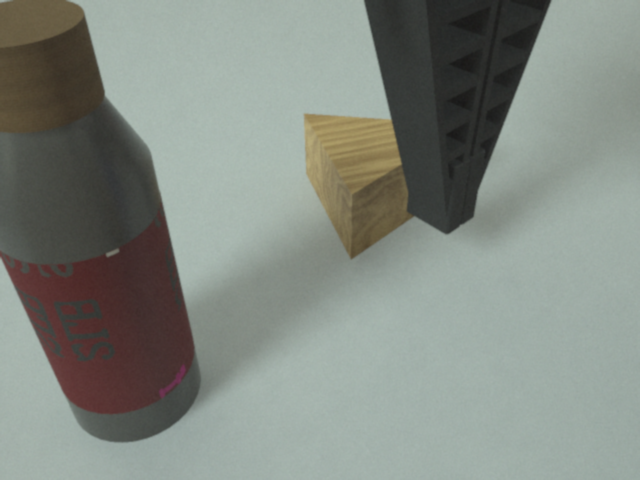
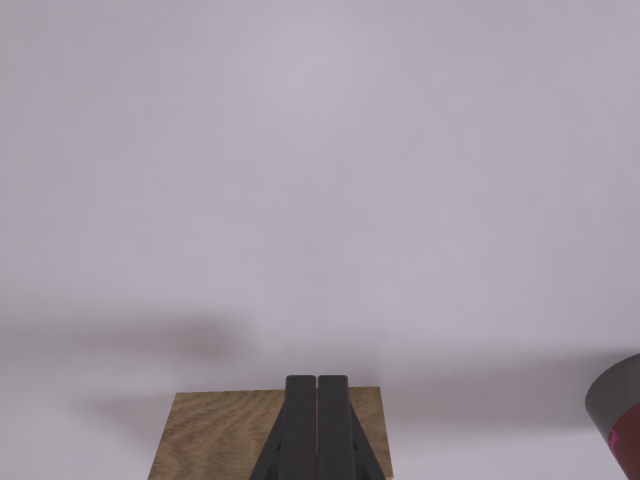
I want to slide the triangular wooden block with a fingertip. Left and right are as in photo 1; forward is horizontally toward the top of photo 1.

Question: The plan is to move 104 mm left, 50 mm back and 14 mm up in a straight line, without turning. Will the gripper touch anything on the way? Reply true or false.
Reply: true
